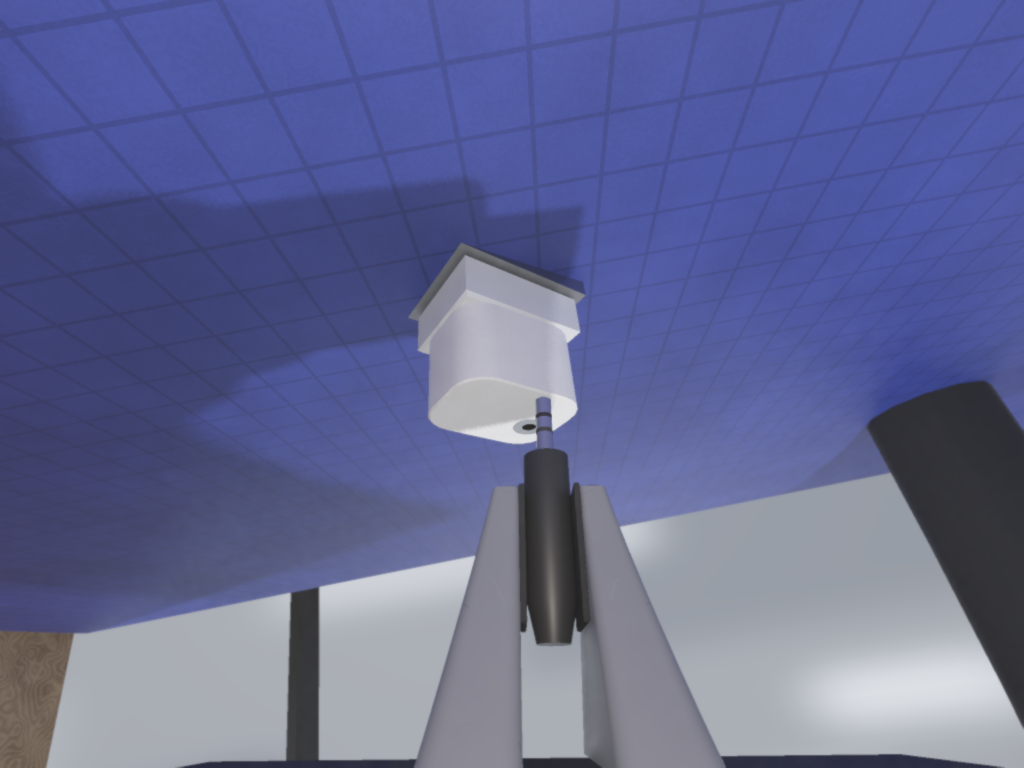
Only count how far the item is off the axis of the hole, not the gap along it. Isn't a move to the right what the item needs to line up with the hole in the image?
No
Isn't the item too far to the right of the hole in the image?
Yes
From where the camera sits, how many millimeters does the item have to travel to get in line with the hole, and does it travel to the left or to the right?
4 mm, to the left
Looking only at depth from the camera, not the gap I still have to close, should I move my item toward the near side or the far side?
Toward the far side.
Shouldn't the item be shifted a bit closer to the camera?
No
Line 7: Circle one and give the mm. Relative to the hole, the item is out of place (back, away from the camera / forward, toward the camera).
Forward, toward the camera, 36 mm
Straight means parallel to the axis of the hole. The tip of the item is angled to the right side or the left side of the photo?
It is angled to the right side.
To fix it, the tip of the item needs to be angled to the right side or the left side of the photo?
It needs to be angled to the left side.
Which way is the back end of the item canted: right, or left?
It's canted left.
